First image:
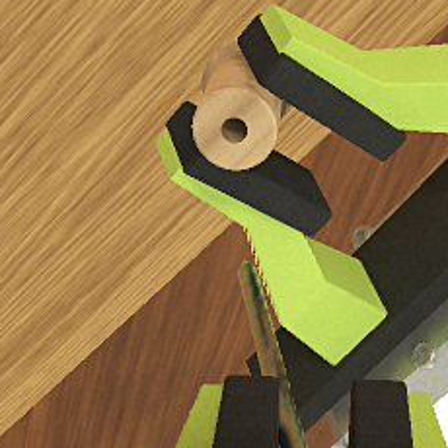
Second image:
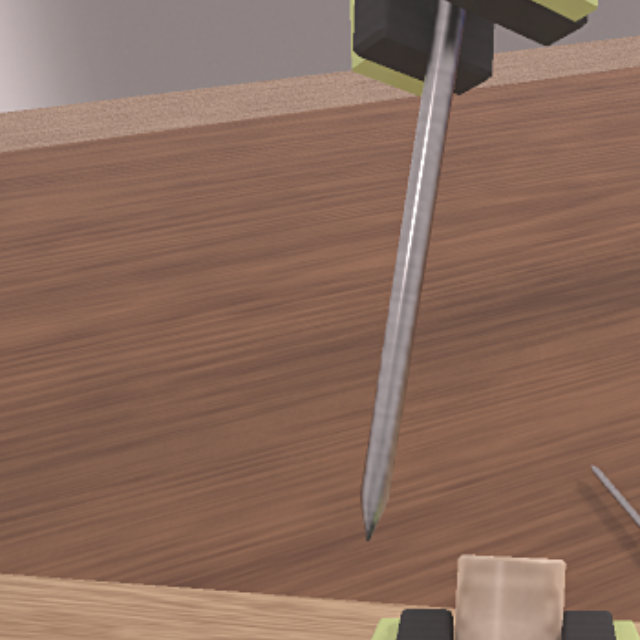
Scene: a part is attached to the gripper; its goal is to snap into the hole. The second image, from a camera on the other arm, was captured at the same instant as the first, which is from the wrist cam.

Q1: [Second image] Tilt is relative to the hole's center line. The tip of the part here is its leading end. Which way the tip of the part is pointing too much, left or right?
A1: It points too much to the left.

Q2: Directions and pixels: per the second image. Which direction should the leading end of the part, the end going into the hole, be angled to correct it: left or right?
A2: right

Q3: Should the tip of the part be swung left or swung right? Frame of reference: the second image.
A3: It should be swung right.

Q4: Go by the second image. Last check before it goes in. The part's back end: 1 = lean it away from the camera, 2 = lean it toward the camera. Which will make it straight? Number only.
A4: 1

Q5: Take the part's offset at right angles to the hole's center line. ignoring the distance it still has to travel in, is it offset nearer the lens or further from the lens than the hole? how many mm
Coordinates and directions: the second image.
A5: nearer the lens, 12 mm

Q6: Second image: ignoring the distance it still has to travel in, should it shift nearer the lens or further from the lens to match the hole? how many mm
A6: further from the lens, 12 mm

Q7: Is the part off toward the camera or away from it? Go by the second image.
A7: toward

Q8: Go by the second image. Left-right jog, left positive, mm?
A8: -15 mm

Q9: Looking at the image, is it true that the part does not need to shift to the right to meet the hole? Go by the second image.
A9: No

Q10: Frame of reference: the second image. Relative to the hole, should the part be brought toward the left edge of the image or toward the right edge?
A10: It should be brought toward the right edge.
